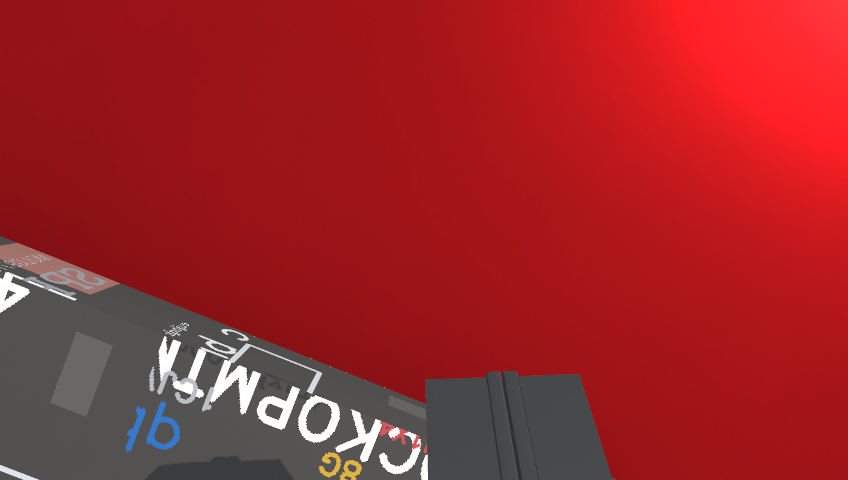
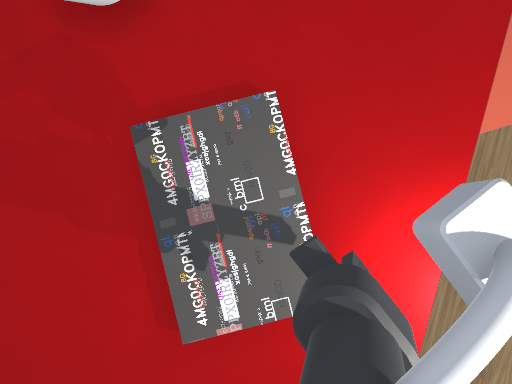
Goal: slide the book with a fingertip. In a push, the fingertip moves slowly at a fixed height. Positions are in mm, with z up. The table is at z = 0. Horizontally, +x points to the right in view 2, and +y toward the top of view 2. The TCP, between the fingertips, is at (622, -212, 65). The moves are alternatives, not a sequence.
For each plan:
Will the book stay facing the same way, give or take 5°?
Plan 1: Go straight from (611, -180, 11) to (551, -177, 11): Yes
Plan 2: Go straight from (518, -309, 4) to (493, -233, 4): No
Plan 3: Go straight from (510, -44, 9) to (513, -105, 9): Yes
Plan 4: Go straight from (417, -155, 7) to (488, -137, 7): No
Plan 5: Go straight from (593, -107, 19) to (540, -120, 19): No
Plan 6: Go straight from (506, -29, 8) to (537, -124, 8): No
